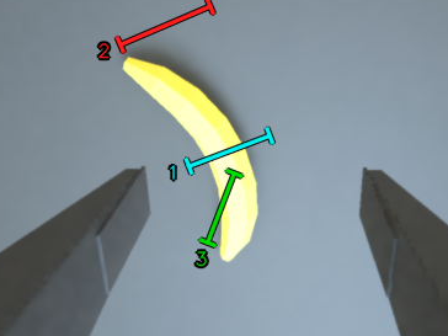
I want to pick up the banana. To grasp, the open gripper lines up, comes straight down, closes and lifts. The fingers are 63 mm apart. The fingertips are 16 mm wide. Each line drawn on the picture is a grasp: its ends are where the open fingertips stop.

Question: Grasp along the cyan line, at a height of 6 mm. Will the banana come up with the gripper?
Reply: Yes.
